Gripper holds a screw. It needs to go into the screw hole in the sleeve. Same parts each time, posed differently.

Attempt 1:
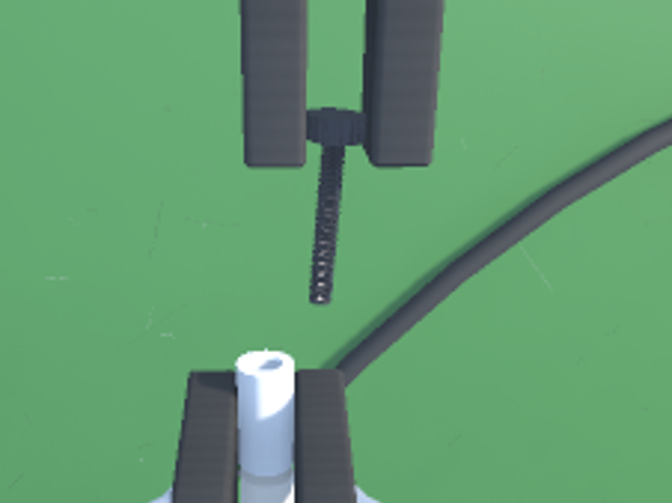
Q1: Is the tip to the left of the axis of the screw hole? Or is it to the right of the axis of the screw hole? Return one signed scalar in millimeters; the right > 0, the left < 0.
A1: +7
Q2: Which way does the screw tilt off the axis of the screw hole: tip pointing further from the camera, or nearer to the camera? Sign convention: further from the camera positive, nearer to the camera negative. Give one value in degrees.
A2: +1.6
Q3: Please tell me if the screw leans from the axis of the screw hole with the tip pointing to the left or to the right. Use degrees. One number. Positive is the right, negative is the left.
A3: -3.6
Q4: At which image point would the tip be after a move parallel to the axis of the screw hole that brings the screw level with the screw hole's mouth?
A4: (318, 362)

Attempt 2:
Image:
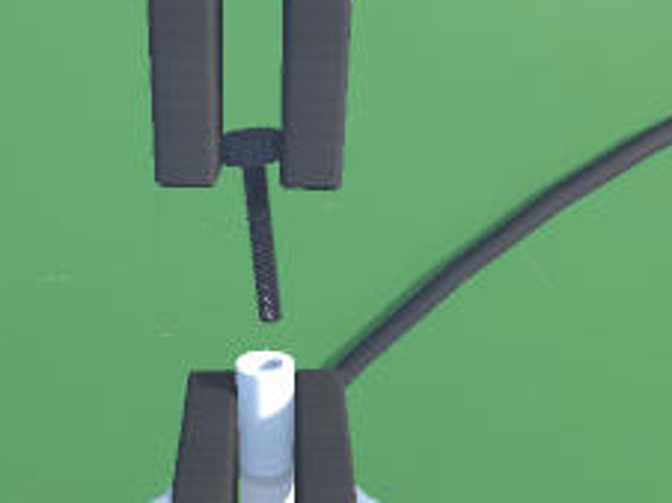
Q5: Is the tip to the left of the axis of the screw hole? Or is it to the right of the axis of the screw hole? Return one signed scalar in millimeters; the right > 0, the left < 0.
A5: +1
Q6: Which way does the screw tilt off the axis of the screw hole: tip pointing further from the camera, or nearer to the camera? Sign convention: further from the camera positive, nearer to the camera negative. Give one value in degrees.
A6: +1.3
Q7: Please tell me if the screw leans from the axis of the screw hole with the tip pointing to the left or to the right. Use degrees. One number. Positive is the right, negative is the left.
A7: +5.3
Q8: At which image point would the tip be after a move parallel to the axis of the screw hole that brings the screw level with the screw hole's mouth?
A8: (271, 366)

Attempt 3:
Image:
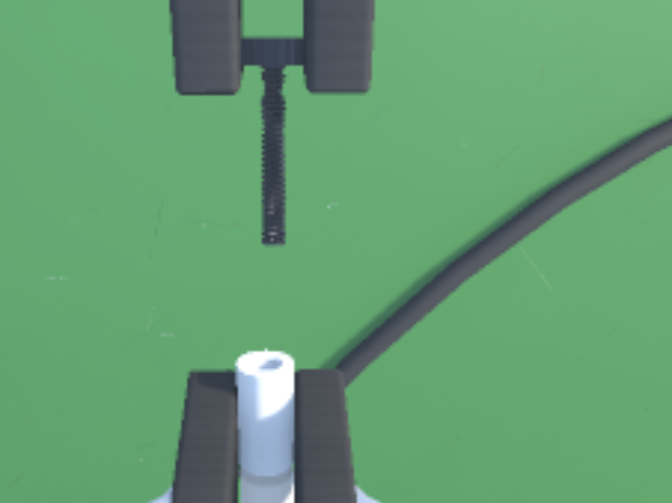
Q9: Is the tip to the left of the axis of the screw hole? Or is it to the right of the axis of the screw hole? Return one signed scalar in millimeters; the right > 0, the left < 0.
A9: +1
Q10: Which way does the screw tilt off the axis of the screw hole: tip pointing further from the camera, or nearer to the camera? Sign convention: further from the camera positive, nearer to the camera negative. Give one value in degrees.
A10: -3.9
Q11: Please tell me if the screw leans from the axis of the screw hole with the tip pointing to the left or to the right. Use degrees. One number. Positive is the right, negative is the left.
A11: -0.3
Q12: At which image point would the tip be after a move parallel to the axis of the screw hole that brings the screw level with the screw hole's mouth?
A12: (275, 366)

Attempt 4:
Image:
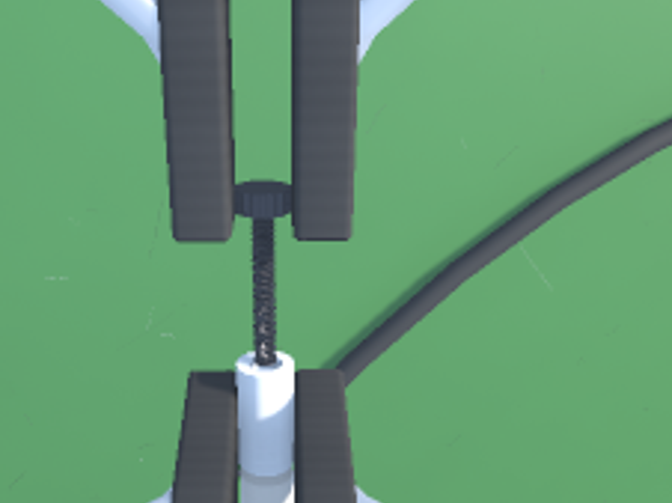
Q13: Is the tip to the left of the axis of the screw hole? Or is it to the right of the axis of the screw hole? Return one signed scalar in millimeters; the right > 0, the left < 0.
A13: 0
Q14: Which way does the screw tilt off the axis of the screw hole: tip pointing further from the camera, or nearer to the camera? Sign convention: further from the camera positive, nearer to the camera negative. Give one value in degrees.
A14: 0.0
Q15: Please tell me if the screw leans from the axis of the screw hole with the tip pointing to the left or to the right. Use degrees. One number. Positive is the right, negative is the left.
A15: 0.0
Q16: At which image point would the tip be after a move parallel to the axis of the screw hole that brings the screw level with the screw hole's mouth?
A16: (265, 363)

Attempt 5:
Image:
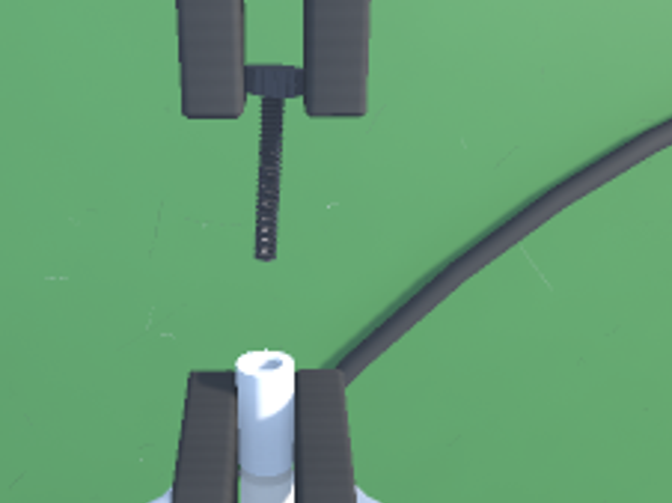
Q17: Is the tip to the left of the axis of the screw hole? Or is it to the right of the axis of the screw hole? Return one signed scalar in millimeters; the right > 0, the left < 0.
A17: 0
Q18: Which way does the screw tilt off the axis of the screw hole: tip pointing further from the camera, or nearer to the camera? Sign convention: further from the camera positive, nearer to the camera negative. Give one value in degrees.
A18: +0.2
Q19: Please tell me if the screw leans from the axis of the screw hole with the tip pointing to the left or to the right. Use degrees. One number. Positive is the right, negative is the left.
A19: -3.6
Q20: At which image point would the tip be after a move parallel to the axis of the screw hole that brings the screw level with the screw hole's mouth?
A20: (266, 350)

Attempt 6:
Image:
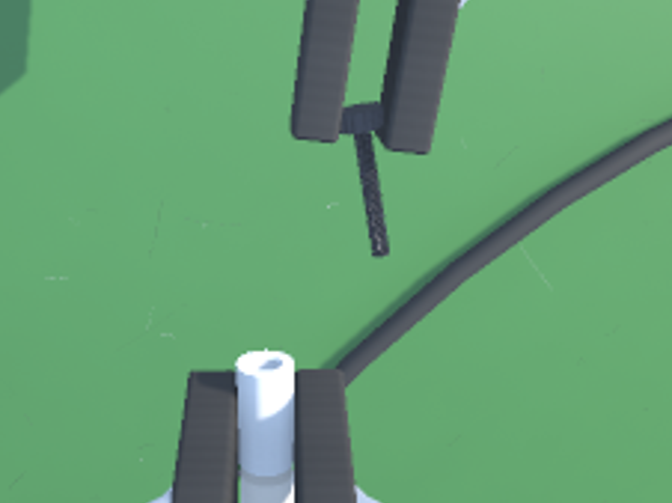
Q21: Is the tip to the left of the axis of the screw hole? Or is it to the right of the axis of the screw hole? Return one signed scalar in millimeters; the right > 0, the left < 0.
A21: +16
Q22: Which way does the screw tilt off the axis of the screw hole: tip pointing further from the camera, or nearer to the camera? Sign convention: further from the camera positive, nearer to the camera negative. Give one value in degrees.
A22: +2.5
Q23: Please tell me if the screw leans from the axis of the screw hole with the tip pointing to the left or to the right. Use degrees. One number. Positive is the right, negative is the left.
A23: +11.1
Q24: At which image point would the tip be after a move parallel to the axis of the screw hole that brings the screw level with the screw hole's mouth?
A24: (379, 286)

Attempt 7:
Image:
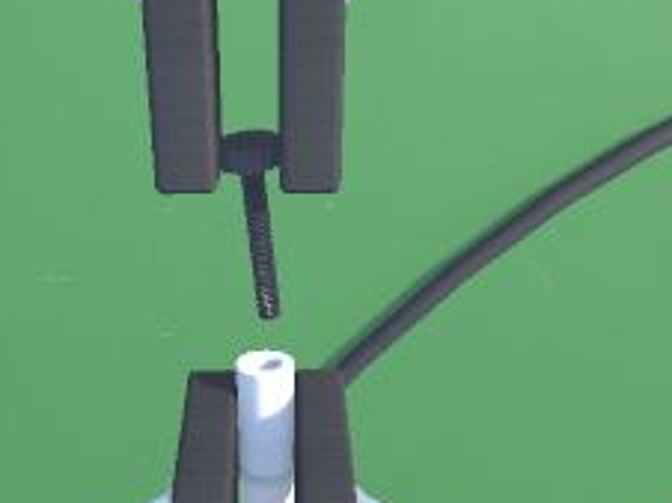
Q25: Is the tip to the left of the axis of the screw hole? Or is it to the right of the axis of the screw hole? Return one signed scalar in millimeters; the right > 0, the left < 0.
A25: +1
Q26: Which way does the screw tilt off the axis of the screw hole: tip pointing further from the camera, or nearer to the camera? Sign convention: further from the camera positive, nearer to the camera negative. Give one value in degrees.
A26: +7.3
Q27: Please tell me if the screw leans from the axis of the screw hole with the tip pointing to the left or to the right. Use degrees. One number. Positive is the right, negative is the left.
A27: +5.5
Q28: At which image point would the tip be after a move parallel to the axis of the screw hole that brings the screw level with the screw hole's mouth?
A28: (270, 358)

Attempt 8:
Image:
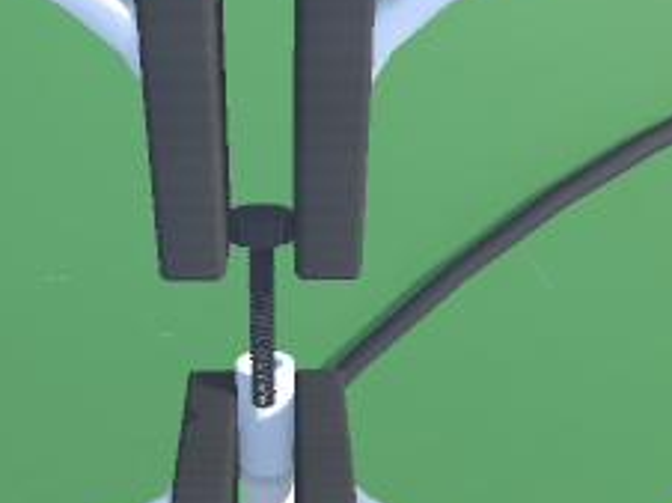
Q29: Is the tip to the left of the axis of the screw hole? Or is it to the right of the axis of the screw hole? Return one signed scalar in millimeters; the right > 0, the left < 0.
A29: 0
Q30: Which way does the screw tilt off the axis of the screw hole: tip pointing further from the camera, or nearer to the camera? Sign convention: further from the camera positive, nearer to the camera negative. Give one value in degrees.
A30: 0.0
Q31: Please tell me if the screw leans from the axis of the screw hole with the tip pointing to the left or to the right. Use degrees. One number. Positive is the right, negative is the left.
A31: 0.0
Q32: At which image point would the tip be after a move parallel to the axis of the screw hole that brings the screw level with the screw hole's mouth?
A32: (263, 404)
